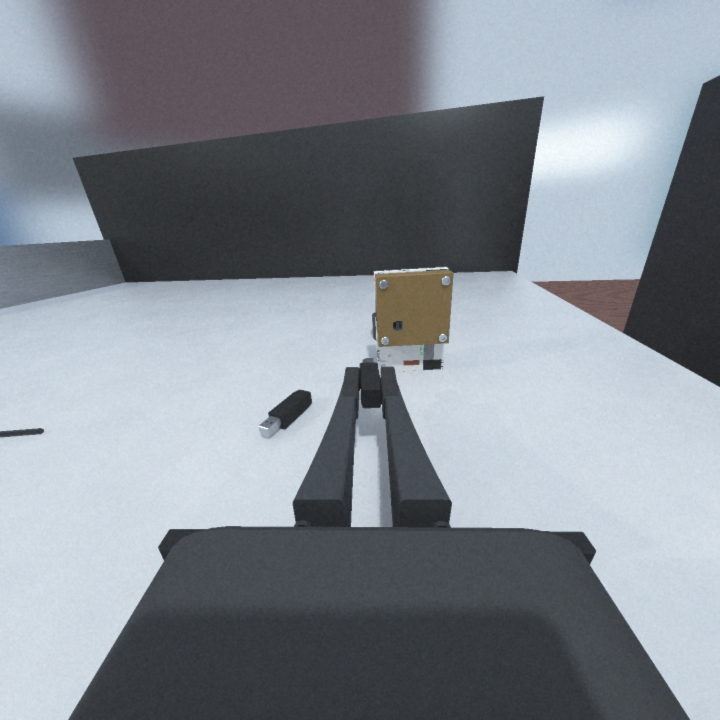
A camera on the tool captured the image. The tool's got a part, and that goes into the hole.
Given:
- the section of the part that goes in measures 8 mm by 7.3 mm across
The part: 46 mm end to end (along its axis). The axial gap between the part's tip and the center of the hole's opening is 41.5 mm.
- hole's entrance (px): (397, 326)
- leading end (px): (367, 363)
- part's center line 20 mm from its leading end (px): (369, 377)
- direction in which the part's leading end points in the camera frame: [-0.02, -0.41, 0.91]
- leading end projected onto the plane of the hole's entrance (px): (366, 341)
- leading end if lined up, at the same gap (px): (404, 345)
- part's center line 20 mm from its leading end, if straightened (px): (368, 377)
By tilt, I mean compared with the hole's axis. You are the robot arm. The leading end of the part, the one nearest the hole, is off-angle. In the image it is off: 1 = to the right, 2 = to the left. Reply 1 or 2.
2
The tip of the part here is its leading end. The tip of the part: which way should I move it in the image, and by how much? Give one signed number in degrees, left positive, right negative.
-2°
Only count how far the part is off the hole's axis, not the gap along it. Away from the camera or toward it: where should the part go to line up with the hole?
Toward it
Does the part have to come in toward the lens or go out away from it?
in
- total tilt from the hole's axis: 2°
